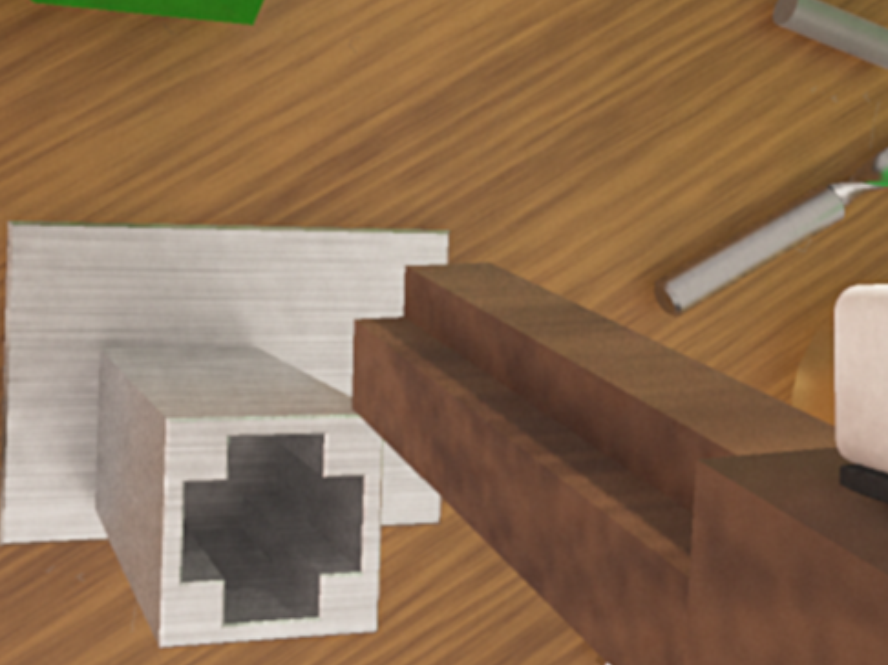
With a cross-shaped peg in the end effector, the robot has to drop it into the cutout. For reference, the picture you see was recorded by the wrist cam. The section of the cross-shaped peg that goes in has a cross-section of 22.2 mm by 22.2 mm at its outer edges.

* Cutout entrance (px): (275, 528)
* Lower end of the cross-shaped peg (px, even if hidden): (441, 356)
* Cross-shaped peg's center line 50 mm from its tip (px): (665, 515)
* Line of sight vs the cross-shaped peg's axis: 25.8°
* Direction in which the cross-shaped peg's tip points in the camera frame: [-0.29, -0.14, 0.95]
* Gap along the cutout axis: 30 mm
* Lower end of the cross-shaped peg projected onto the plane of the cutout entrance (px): (362, 328)
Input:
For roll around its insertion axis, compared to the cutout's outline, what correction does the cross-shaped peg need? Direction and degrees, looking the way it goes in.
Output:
Clockwise 2.8°
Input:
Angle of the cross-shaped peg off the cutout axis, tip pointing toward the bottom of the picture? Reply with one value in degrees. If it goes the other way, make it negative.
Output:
-7.3
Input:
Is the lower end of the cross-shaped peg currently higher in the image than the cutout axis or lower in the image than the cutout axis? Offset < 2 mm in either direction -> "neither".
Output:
Higher
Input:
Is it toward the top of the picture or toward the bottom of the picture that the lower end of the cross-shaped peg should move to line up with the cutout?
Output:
Down
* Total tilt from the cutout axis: 7.3°
